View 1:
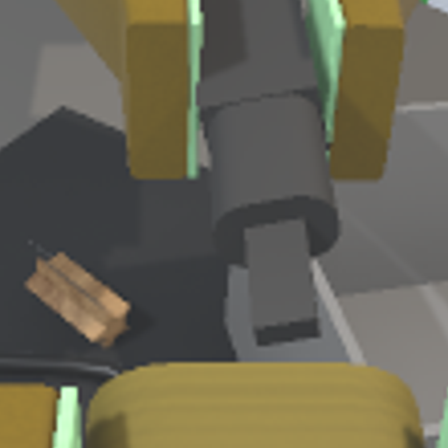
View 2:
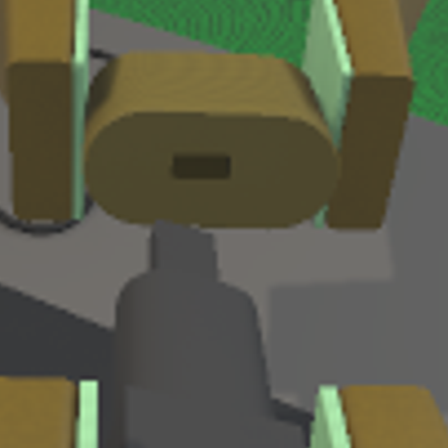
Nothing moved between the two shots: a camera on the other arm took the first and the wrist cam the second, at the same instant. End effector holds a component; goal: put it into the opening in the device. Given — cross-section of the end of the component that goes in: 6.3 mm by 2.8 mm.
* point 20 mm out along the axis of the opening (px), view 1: (254, 259)
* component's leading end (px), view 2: (180, 236)
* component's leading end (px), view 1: (286, 332)
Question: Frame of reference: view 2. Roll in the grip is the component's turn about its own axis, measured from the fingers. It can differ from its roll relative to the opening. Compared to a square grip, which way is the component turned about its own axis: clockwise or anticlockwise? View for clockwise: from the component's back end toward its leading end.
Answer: clockwise
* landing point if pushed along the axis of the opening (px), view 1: (297, 429)
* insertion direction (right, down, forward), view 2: [-0.01, -0.62, 0.79]
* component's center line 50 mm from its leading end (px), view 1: (256, 58)
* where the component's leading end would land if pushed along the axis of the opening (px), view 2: (175, 182)
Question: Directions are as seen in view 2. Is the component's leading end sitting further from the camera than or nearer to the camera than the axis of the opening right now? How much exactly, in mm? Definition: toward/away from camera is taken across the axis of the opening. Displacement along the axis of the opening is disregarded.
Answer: further, 2 mm
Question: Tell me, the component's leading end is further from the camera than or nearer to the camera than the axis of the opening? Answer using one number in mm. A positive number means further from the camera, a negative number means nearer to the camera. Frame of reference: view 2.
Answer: 2
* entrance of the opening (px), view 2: (201, 166)
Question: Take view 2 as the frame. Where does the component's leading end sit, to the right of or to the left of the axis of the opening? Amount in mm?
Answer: left, 3 mm
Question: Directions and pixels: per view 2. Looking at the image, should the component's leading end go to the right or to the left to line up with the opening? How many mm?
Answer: right, 3 mm
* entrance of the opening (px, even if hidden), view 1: (268, 414)
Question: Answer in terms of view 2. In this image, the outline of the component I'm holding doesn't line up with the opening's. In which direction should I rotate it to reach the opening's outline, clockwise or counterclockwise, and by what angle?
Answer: Counterclockwise, 14°.
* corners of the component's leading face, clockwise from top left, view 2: (155, 217), (214, 232), (205, 255), (147, 240)
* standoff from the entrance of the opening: 12 mm
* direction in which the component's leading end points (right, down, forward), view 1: [-0.01, 0.74, -0.68]
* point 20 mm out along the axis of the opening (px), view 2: (213, 261)
